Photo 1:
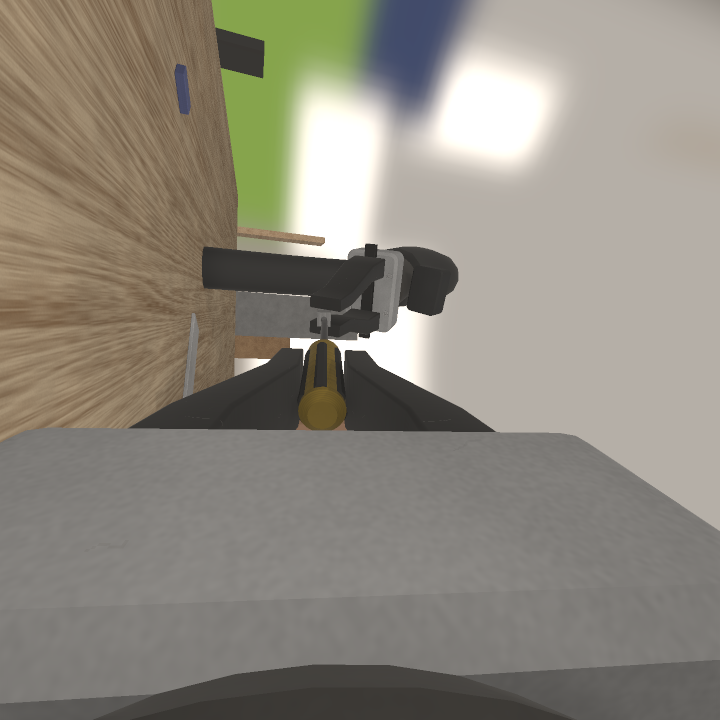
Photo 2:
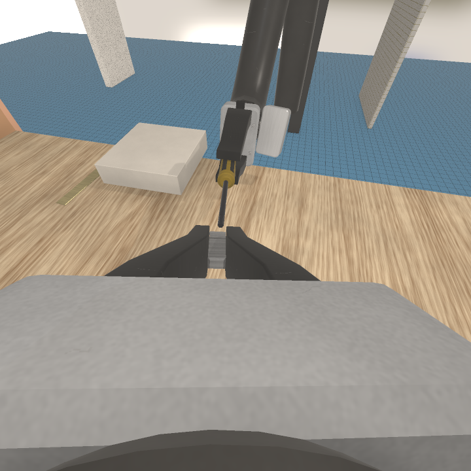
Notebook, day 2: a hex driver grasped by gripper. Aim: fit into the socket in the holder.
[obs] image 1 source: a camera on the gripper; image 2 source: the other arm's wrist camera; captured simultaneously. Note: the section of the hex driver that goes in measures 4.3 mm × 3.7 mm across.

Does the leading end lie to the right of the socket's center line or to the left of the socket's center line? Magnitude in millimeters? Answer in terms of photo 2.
right, 2 mm
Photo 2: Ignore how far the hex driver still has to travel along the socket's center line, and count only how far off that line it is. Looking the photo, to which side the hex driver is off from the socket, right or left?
Right
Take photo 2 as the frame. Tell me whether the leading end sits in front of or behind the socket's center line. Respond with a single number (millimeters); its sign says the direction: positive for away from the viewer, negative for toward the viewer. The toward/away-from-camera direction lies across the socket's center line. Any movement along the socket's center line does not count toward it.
0
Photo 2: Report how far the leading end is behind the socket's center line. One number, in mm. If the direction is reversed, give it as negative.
0
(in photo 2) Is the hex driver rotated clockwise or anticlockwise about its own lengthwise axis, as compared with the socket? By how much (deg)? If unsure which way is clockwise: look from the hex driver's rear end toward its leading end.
Unclear from this view: somewhere between 30° clockwise and 7° anticlockwise. A closer look or another angle would help.
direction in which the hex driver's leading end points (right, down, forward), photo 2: [-0.03, 0.64, -0.77]
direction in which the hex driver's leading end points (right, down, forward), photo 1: [-0.09, -0.33, 0.94]
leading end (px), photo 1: [324, 322]
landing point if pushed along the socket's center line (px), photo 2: [220, 236]
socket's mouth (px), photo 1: [323, 319]
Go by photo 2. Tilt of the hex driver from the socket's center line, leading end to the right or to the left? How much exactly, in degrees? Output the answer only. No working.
left, 3°
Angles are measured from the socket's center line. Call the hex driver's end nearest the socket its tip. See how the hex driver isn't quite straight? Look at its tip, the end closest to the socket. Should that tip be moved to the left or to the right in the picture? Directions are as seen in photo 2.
Right
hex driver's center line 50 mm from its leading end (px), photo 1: [324, 345]
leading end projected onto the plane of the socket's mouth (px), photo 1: [324, 317]
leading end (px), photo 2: [220, 225]
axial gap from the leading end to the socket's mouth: 11 mm
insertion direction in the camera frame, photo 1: [-0.08, -0.39, 0.92]
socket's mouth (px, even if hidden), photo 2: [217, 236]
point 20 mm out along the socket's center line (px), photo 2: [218, 218]
